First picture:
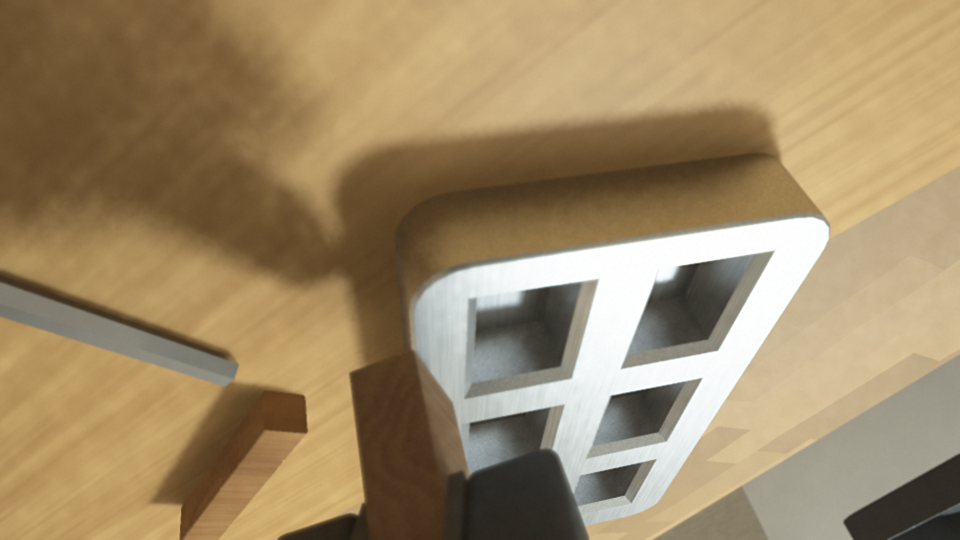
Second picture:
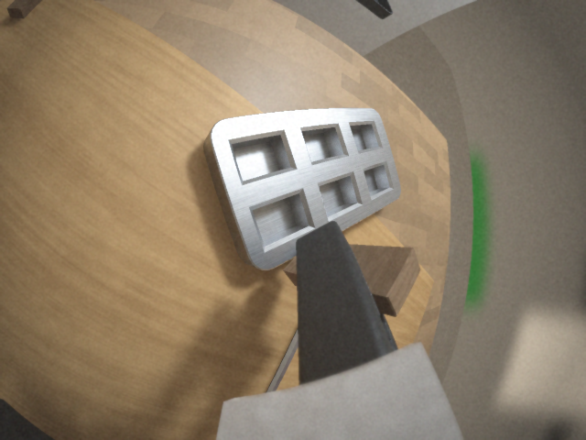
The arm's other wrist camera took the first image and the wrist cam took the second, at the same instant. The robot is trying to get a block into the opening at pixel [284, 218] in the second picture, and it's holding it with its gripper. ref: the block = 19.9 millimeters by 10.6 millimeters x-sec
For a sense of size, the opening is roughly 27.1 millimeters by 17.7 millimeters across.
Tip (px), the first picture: (404, 386)
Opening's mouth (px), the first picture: (526, 343)
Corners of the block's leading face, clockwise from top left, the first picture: (352, 370), (412, 349), (449, 400), (397, 417)
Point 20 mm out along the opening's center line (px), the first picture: (561, 448)
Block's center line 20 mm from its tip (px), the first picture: (426, 507)
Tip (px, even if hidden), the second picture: (302, 263)
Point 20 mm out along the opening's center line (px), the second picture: (310, 217)
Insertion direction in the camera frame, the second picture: [-0.54, 0.02, 0.84]
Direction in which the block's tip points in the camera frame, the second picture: [-0.56, 0.03, 0.83]
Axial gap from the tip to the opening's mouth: 4.9 mm
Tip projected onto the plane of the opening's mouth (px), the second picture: (296, 261)
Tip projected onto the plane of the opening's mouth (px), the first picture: (399, 361)
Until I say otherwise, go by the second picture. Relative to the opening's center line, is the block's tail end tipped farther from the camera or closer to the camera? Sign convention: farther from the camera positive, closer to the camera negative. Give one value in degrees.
1
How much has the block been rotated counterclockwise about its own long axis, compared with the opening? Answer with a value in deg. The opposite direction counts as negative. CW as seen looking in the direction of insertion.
18
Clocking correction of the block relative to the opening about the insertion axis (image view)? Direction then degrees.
CW 18 deg
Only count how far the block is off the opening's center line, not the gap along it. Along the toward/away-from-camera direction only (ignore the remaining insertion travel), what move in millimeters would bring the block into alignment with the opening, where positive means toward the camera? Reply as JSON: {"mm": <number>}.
{"mm": 9.1}
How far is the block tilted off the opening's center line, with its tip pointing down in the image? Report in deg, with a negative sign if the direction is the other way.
1
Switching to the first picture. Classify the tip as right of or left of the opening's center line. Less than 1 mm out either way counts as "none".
Left
